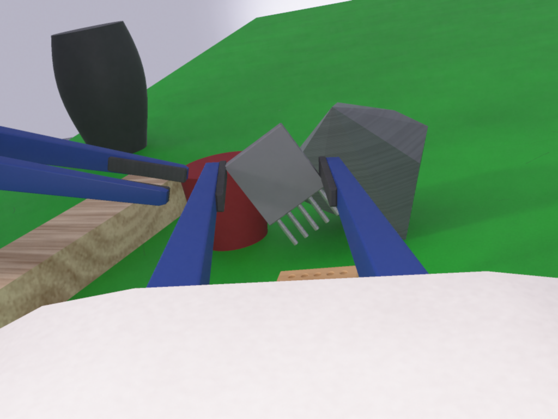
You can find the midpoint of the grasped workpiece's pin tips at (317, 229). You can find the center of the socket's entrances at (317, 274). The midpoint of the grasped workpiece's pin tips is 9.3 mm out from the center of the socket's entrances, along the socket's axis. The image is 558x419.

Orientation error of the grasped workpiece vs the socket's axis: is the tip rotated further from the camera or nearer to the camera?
Nearer
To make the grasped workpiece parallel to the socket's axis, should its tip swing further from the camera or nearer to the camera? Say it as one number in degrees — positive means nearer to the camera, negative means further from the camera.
-5
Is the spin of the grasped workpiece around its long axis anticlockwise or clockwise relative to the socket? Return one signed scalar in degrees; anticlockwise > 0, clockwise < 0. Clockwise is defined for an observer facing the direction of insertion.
14
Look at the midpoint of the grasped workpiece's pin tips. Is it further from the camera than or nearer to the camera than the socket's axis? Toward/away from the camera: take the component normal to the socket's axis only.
Further
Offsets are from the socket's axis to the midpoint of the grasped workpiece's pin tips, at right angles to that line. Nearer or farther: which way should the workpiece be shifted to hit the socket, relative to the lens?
Nearer
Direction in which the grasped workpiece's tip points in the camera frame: [0.60, 0.77, 0.20]
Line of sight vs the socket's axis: 64°
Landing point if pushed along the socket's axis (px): (322, 259)
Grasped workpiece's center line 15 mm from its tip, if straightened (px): (307, 176)
